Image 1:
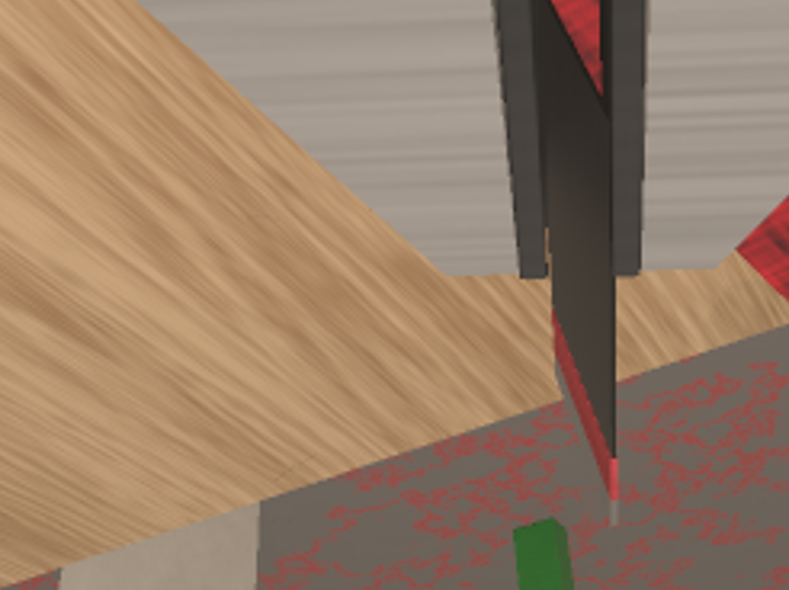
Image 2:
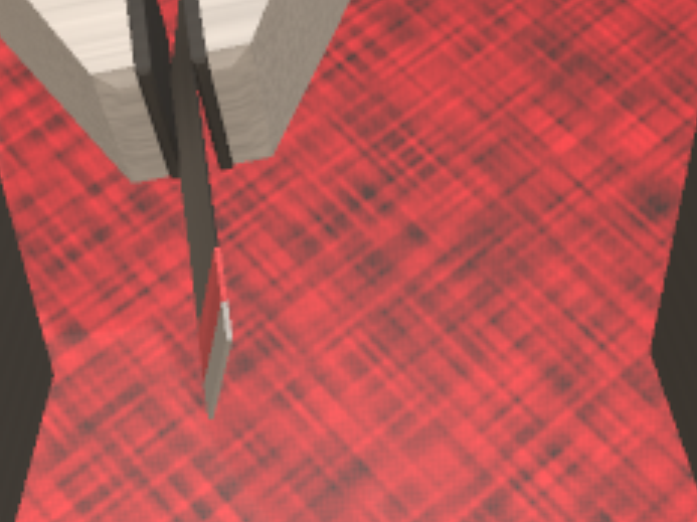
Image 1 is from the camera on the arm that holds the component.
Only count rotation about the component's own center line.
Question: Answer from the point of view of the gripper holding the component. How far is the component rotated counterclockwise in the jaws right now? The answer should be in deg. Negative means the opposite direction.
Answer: 16
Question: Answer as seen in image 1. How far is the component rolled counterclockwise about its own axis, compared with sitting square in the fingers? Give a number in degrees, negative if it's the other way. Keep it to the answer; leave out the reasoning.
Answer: 16
